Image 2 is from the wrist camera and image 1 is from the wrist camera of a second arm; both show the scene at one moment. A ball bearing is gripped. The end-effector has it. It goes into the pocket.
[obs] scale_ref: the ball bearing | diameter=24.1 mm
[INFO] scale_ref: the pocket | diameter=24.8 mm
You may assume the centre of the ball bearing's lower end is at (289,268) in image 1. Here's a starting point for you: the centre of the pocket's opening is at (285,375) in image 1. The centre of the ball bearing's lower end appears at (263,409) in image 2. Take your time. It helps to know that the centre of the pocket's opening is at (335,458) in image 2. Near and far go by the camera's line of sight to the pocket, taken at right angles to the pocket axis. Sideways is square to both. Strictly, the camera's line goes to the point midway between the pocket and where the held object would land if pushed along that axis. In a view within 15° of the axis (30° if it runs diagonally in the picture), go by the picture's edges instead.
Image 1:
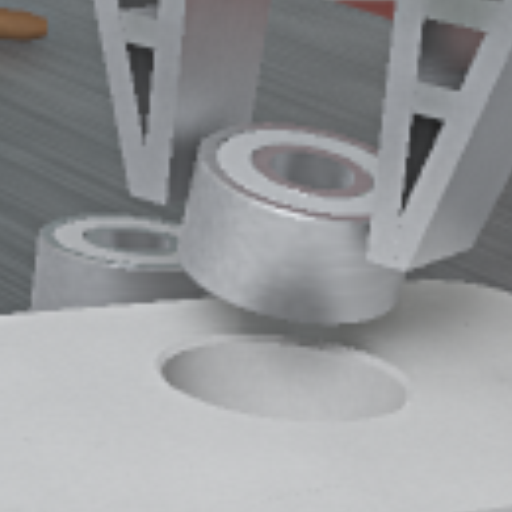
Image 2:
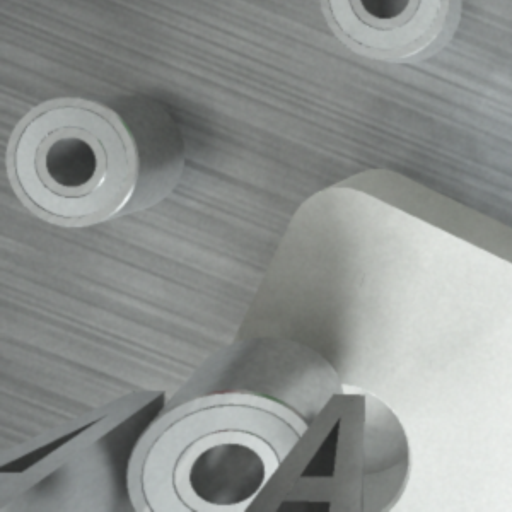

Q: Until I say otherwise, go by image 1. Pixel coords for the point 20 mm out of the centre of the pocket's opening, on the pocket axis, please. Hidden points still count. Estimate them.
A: (311,183)
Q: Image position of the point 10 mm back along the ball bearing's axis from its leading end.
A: (309,183)
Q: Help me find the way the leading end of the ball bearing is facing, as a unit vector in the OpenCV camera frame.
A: [-0.24, 0.92, 0.31]
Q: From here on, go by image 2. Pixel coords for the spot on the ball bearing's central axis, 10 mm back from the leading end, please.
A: (233,464)
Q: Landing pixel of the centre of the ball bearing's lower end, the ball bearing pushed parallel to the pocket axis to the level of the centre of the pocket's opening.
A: (286,383)
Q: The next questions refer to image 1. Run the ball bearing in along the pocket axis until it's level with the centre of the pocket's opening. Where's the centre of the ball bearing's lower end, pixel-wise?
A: (281,328)
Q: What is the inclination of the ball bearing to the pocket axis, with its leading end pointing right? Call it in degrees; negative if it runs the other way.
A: -5
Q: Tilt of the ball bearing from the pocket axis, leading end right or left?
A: Left
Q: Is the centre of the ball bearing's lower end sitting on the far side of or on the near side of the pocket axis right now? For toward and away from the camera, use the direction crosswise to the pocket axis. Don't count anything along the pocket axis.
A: Far side
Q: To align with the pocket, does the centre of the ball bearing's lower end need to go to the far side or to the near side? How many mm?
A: Near side, 15.6 mm
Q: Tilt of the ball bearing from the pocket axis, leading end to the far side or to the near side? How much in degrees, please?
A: Far side, 9°
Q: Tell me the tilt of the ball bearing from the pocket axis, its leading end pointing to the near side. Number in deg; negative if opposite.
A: -9
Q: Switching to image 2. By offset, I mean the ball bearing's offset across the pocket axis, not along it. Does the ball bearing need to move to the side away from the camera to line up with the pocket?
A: Yes
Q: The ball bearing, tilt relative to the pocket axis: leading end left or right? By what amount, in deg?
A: Left, 11°
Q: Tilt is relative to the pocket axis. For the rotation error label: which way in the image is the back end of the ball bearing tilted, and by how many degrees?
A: Right, 11°
